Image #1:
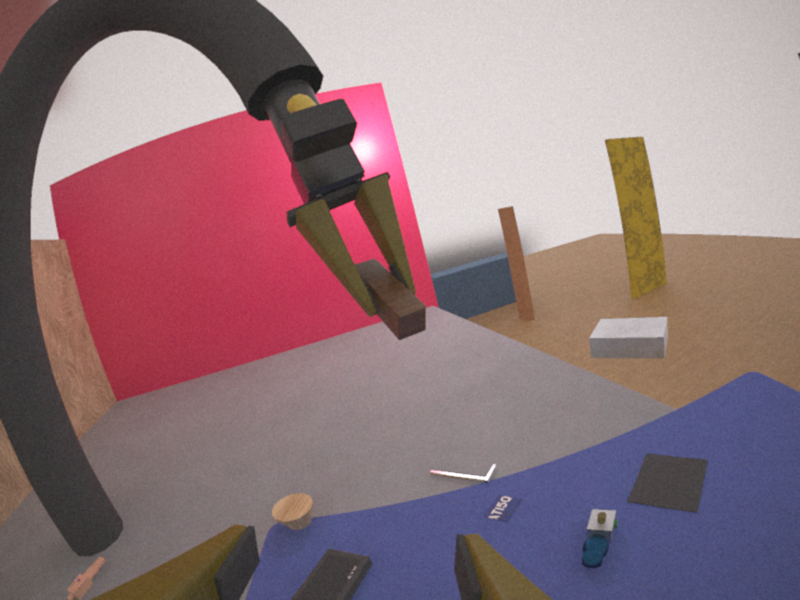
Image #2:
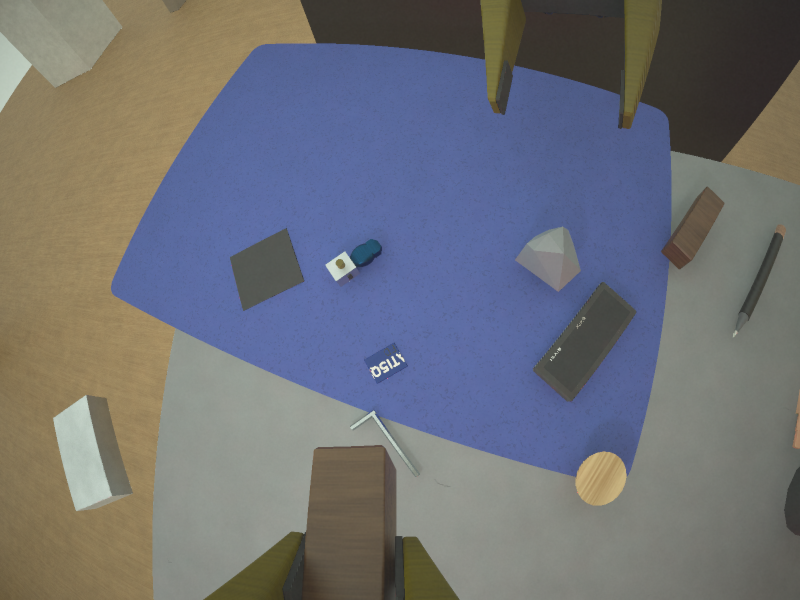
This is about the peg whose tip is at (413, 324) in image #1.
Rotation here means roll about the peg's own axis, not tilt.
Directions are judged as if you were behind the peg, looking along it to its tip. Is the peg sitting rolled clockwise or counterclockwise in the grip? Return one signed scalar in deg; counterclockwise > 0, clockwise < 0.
9.5
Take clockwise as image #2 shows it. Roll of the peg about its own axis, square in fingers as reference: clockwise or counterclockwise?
counterclockwise
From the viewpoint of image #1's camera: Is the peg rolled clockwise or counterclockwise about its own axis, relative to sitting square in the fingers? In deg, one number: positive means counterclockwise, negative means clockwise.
-9.5
